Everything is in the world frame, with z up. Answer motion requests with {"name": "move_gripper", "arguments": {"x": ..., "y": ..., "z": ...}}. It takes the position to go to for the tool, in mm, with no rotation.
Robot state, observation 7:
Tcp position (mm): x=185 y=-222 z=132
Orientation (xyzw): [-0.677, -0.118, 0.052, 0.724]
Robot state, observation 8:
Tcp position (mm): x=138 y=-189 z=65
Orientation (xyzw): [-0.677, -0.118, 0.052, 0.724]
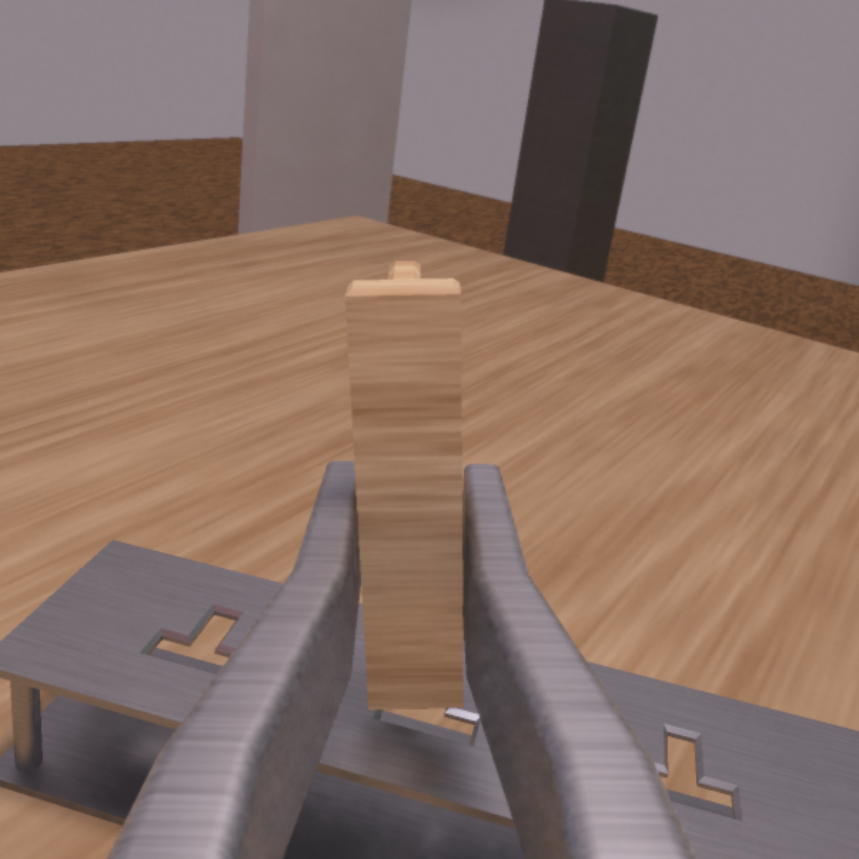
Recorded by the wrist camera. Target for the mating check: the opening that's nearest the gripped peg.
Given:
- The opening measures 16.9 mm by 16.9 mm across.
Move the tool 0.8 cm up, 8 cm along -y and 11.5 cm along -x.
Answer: {"name": "move_gripper", "arguments": {"x": 23, "y": -269, "z": 73}}
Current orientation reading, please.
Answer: [-0.677, -0.118, 0.052, 0.724]
